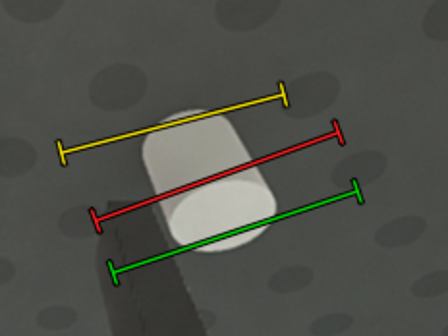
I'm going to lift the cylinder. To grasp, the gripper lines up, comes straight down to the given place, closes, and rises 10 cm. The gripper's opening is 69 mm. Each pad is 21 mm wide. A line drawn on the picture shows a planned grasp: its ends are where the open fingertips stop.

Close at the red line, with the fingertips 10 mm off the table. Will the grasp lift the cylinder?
Yes.
